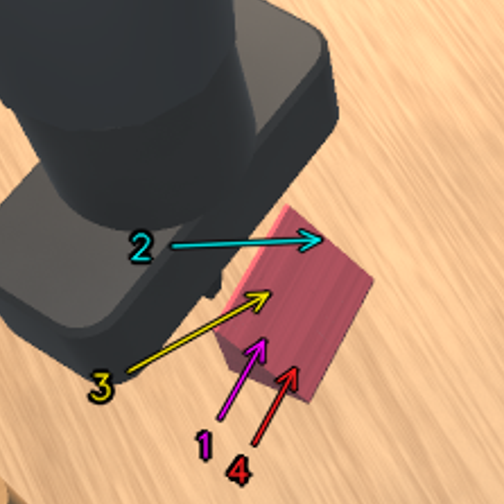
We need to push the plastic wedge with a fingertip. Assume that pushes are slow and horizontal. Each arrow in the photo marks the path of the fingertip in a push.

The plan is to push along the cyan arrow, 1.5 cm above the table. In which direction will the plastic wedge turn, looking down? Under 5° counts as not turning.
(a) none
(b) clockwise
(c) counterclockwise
b
